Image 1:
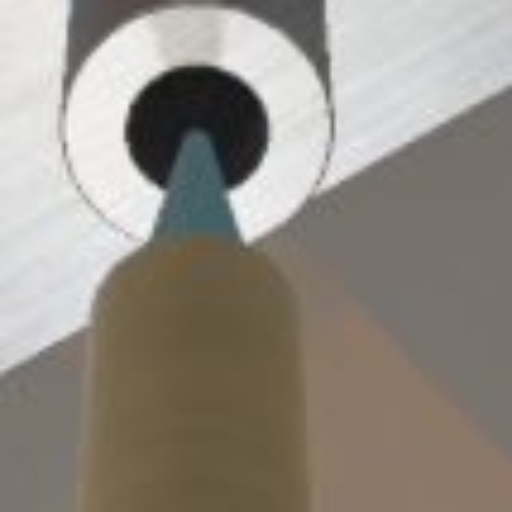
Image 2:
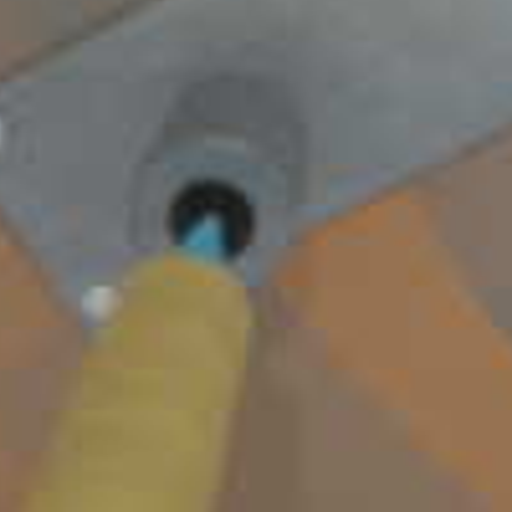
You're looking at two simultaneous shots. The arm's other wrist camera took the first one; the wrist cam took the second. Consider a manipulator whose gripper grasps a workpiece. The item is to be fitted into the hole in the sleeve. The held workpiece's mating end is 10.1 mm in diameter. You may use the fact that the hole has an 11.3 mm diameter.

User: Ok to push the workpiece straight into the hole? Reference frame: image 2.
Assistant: Yes. It's lined up and straight, so push it straight in.
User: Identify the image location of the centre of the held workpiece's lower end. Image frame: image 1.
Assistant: (196,142)
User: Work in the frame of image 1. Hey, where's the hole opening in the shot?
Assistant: (197,132)
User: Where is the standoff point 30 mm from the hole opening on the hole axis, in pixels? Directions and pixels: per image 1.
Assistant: (197,327)
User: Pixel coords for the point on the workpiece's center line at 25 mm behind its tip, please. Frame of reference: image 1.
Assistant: (195,304)
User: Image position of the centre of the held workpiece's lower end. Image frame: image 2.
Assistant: (211,222)
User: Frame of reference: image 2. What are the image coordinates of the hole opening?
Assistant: (211,221)
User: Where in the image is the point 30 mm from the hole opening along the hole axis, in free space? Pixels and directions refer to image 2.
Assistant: (179,320)
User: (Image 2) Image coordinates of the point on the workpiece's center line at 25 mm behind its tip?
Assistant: (185,304)
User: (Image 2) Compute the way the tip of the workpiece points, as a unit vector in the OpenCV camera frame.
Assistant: [-0.01, -0.35, 0.94]
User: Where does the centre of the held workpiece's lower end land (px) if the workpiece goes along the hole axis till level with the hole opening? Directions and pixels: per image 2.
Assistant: (212,219)
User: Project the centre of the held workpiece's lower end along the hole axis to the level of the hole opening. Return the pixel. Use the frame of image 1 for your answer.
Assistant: (196,135)
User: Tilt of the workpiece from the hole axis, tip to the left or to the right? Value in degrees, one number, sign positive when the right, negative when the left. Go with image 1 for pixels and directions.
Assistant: 0
